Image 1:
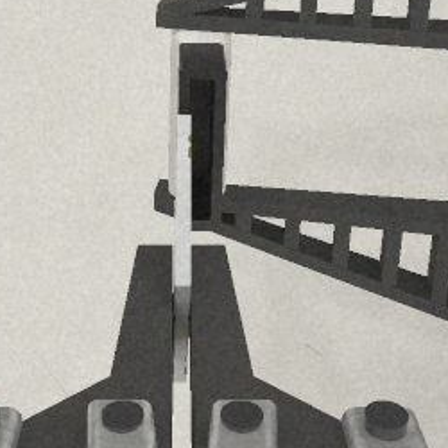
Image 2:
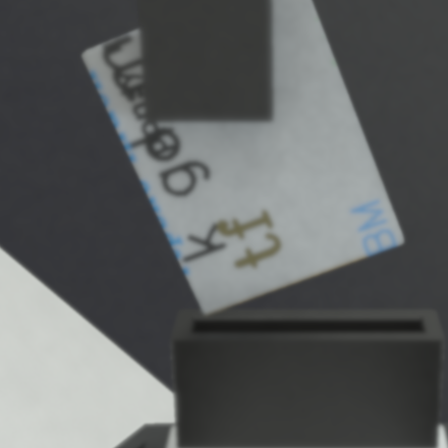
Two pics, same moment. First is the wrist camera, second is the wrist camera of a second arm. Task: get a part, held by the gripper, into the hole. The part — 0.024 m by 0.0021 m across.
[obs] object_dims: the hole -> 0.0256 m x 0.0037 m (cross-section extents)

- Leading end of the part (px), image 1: [182, 166]
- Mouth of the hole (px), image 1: [200, 153]
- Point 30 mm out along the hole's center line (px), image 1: [205, 244]
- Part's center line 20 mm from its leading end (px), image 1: [181, 266]
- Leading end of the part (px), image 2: [303, 276]
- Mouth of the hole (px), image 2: [307, 324]
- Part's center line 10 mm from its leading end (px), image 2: [269, 198]
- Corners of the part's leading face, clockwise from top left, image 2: [207, 308], [402, 236], [404, 243], [205, 316]
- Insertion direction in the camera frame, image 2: [0.00, 0.94, 0.34]
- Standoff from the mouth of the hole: 4.5 mm
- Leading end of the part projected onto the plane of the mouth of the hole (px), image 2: [303, 312]
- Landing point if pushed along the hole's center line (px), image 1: [182, 155]
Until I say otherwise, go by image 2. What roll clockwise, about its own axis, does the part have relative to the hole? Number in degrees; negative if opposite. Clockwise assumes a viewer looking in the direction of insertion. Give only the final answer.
0
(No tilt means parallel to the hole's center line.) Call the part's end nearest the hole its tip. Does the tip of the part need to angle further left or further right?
Further left
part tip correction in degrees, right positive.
-22
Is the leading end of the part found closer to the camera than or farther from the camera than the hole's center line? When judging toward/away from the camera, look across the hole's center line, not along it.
Farther
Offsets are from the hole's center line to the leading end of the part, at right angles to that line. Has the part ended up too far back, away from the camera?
Yes
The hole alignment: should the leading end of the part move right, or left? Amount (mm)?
0.4 mm right
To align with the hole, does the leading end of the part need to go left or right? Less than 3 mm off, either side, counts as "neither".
neither
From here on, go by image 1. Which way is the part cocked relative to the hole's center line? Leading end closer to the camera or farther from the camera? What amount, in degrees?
22° closer
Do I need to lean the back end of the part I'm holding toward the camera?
Yes.
